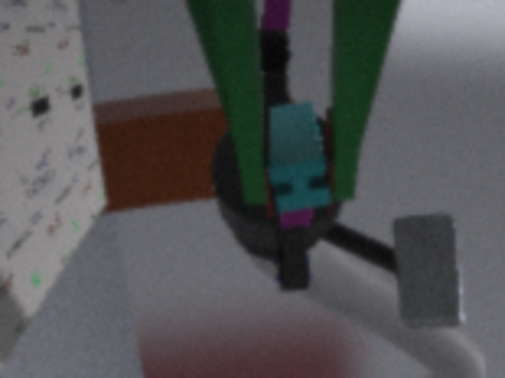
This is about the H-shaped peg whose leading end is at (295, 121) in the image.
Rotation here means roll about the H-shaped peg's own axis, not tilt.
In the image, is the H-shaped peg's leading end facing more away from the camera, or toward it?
Away
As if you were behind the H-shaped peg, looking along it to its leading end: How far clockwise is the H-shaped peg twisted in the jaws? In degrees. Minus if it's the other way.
-10
